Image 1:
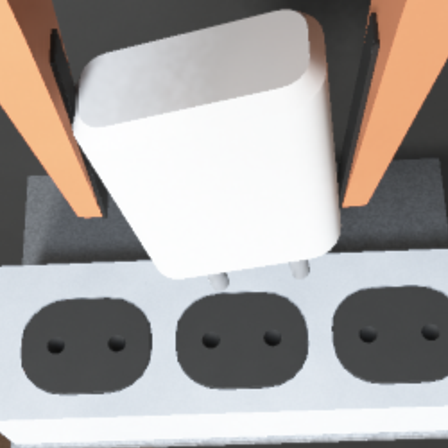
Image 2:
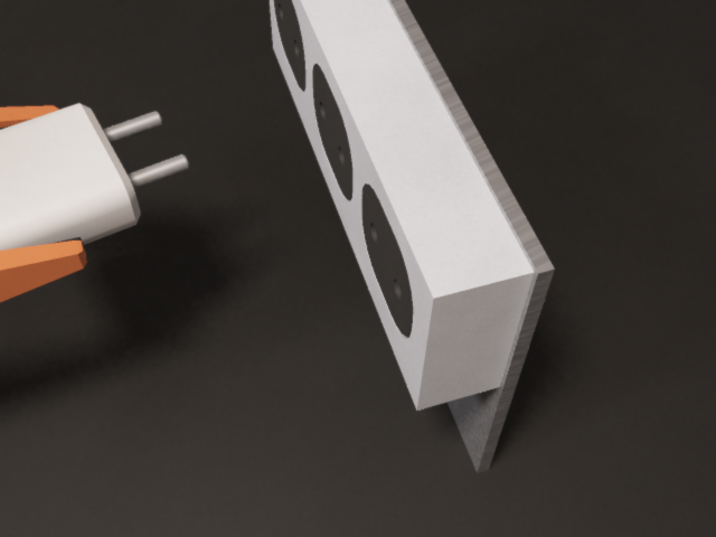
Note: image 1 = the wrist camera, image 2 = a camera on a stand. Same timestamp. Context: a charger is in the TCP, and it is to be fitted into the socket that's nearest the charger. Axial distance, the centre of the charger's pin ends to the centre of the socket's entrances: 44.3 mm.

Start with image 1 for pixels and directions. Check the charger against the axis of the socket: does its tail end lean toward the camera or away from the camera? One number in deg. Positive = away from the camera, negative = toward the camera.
-1
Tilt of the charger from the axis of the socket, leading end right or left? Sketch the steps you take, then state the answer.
Leading end at (260, 278)
50 mm back along its center line: (203, 113)
If it were straight, that would be at (268, 103)
The difference has a component of 64.8 px left
At about 6.35 px/mm, that's 64.8 / 6.35 = 10.2 mm
Its tail end leans asin(10.2 / 50) = 12° that way, so its leading end points right
So: right
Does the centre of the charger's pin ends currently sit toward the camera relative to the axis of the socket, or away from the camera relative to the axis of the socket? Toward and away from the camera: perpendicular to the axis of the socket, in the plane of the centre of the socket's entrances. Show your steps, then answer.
Image 1: leading end at (260, 278), socket at (241, 339)
Image 2: leading end at (173, 139), socket at (331, 133)
Let g be the gap along the axis, d the offset away from image 1's camera, and s the offset to the right in image 1
s ≈ 4.6 mm
In image 1 it looks 14.0 mm out along the axis: 0.44 g + 0.9 d - 0.02 s = 14.0
In image 2 it looks 43.1 mm out along the axis: 0.98 g + 0.15 d + 0.13 s = 43.1
Solving: g = 44.3 mm, d = -6.0 mm
So: toward
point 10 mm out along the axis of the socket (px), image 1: (241, 323)
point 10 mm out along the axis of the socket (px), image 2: (298, 140)
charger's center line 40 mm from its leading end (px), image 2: (30, 191)
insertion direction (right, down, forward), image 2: [0.95, -0.24, 0.19]
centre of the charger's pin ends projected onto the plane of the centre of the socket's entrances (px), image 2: (327, 106)
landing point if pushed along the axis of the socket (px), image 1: (256, 357)
